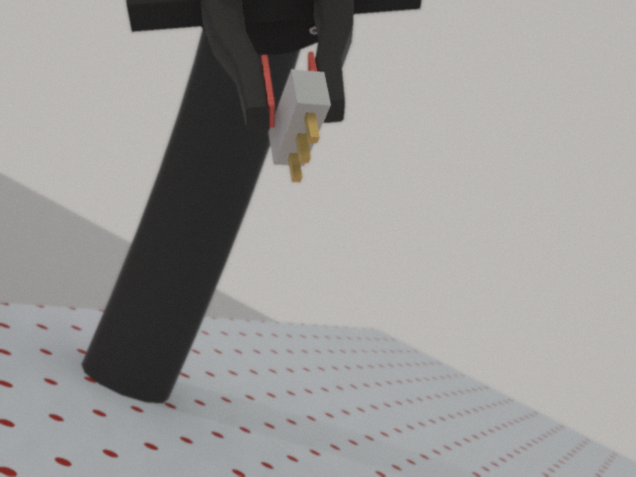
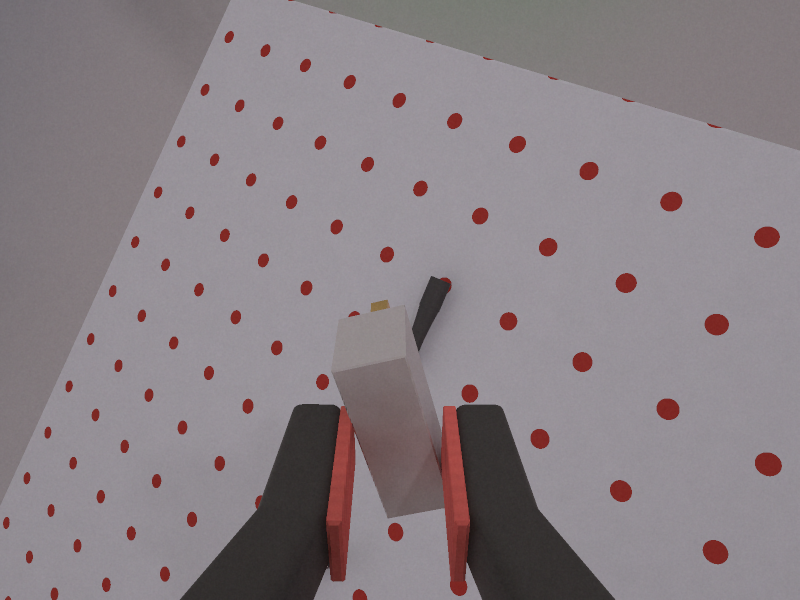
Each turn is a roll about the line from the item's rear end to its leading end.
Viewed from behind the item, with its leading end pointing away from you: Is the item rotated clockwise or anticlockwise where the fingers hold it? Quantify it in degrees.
anticlockwise, 14.5°
